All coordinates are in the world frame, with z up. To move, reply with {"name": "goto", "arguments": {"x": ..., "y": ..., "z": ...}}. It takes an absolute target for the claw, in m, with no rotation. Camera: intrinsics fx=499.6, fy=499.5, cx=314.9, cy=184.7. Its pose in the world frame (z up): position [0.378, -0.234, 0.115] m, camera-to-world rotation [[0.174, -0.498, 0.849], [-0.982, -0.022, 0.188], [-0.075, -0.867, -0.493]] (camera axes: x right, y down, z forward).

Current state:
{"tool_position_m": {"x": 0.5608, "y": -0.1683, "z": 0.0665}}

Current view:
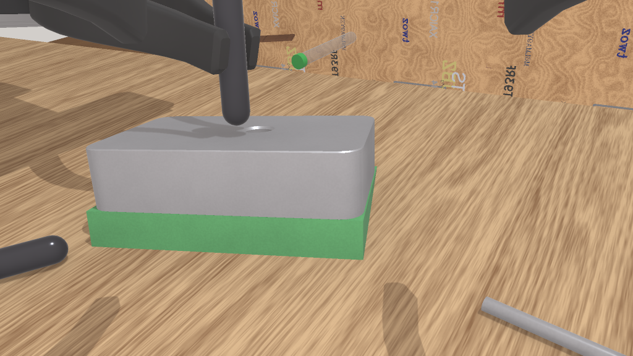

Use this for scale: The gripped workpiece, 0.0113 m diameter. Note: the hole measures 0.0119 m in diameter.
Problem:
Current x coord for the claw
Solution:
0.5608
